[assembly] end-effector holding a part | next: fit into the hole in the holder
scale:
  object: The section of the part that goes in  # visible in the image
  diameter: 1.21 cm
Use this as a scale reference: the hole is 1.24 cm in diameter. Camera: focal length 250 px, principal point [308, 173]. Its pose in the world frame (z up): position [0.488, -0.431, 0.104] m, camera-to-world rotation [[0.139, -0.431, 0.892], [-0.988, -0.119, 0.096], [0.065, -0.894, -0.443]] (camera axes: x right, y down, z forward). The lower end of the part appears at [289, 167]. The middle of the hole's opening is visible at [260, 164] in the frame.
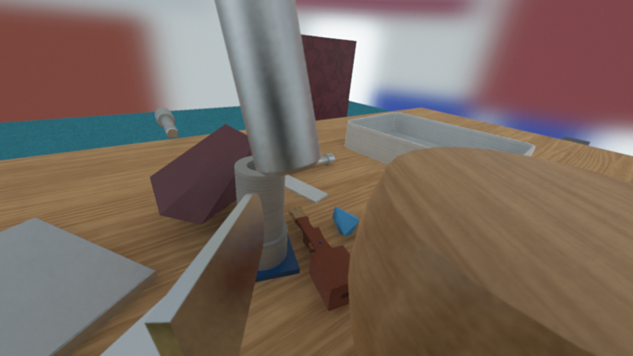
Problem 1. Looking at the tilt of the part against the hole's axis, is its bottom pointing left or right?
right
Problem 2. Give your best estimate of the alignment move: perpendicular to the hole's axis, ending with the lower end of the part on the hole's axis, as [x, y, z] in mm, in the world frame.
[59.6, 25.1, 0.0]
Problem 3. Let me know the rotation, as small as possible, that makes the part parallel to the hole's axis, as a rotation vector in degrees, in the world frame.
[15, -8, 0]
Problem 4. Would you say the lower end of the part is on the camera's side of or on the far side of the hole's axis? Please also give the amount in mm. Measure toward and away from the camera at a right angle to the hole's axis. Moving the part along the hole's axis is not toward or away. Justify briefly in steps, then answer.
Bottom at [289, 167], hole at [260, 164]
Gap along the axis ≈ 29.0 mm
Pushed straight in, it lands at [285, 279]
Its miss has a component of 103.1 px towards the camera
Scale that way ≈ 1.61 px/mm
Offset = 103.1 / 1.61 = 64.0 mm
=> 64.0 mm to the camera's side
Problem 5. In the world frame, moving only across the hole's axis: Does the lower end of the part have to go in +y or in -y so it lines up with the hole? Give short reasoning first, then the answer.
Move right ≈ -7.6 mm, along [0.28, -0.96, 0.00]
Move away from the camera ≈ 64.2 mm, along [0.96, 0.28, 0.00]
y: -7.6 × -0.96 + 64.2 × 0.28 = 25.3 mm
=> +y
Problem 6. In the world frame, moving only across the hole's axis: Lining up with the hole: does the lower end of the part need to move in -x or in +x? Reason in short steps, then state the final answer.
Move right ≈ -7.6 mm, along [0.28, -0.96, 0.00]
Move away from the camera ≈ 64.2 mm, along [0.96, 0.28, 0.00]
x: -7.6 × 0.28 + 64.2 × 0.96 = 59.5 mm
=> +x
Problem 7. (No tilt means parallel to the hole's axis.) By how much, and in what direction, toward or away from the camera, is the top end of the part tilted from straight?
12° away from the camera
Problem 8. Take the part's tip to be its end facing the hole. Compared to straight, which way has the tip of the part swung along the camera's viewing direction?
Toward the camera
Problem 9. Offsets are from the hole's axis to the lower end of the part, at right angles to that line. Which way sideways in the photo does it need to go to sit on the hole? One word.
left
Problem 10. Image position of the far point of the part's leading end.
[288, 161]
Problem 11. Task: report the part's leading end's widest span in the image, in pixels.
54
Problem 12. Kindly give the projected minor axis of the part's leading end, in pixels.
13
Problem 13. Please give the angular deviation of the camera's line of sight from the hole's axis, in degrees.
65
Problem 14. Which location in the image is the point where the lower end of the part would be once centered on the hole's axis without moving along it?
[259, 99]
